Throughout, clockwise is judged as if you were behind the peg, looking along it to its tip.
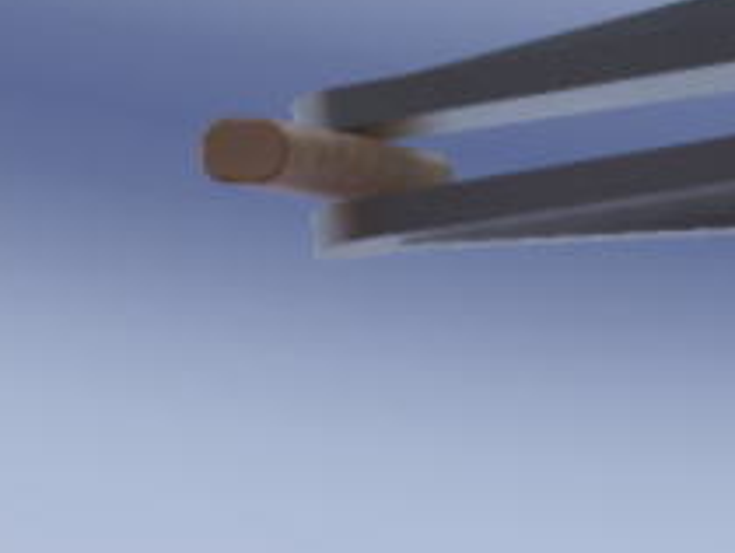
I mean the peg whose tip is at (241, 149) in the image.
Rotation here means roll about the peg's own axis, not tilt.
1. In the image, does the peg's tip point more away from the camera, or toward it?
Toward
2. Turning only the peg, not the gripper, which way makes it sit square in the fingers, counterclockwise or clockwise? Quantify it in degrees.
16° clockwise
